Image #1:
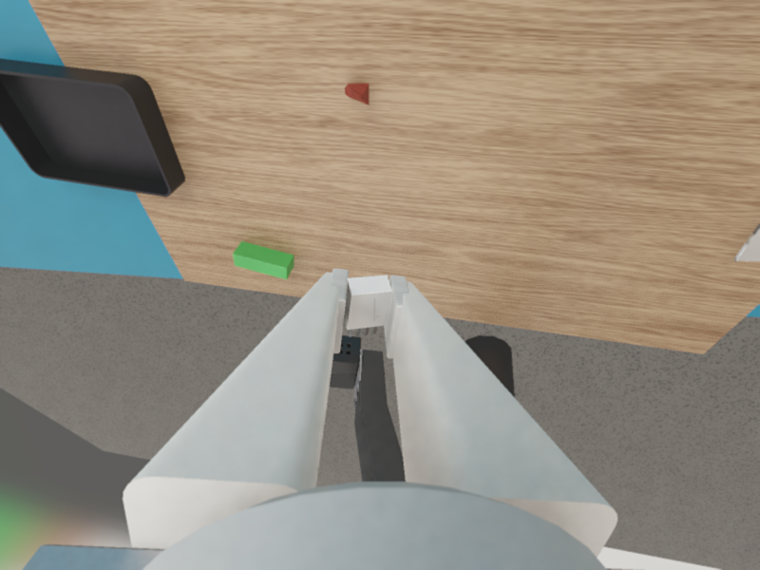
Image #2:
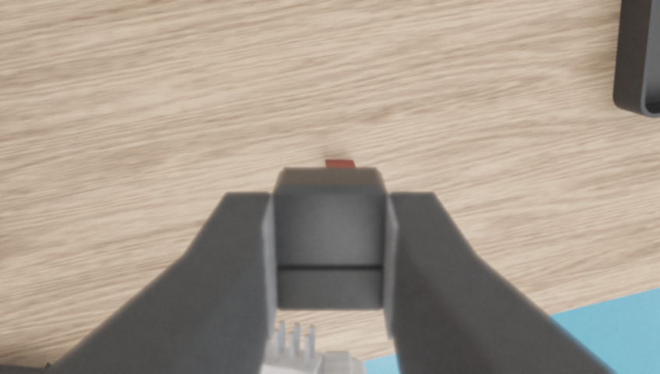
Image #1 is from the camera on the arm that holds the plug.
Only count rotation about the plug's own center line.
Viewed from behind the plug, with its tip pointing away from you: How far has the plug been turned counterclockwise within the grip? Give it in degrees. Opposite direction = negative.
15.0
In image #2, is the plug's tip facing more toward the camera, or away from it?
Toward
